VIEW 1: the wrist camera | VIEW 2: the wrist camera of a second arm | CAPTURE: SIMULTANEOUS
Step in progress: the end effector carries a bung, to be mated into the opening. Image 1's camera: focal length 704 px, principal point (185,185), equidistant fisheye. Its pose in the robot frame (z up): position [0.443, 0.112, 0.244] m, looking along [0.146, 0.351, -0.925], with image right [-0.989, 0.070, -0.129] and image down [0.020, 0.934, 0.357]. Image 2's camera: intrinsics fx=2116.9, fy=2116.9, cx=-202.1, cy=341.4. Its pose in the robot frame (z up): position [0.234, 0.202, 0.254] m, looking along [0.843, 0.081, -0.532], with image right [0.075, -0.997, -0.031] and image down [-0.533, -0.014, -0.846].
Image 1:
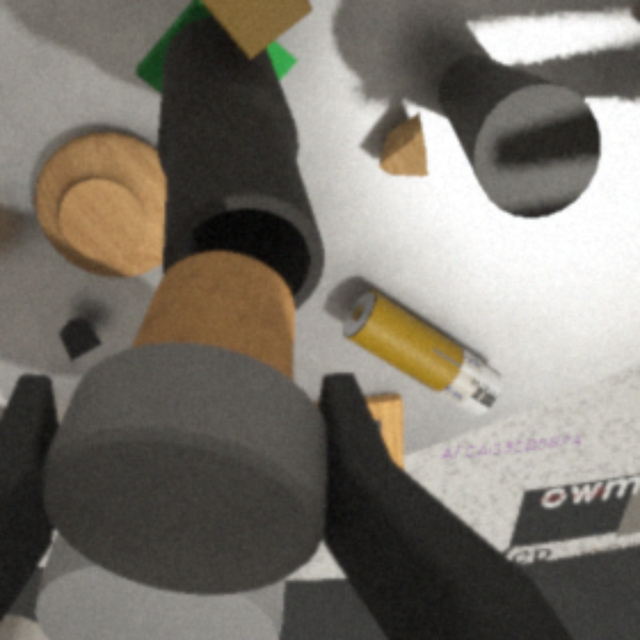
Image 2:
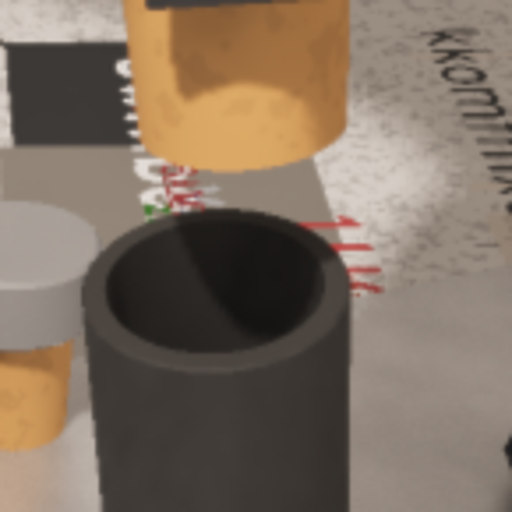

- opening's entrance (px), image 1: (244,266)
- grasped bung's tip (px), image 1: (224,310)
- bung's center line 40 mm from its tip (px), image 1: (180,508)
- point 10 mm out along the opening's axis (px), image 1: (248,297)
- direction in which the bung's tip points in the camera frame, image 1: [0.17, -0.47, 0.87]
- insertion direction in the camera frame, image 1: [0.00, -0.46, 0.89]
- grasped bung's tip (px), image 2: (242,127)
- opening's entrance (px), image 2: (213,284)
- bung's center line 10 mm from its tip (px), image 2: (237,44)
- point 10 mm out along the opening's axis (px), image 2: (210,215)
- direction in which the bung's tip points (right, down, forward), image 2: [0.15, 0.87, 0.47]
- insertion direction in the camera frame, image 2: [0.16, 0.77, 0.62]
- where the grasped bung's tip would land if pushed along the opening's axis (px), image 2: (246,258)
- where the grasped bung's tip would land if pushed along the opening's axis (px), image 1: (219,249)
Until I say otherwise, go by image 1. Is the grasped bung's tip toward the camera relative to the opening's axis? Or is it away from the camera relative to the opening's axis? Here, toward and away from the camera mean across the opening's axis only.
toward
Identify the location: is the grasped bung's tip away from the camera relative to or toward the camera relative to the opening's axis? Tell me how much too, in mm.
toward, 4.4 mm
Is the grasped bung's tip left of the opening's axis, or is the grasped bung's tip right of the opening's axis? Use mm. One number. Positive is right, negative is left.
-4.3
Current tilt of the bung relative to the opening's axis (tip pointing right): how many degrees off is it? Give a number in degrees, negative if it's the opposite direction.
10
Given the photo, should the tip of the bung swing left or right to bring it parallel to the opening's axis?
left
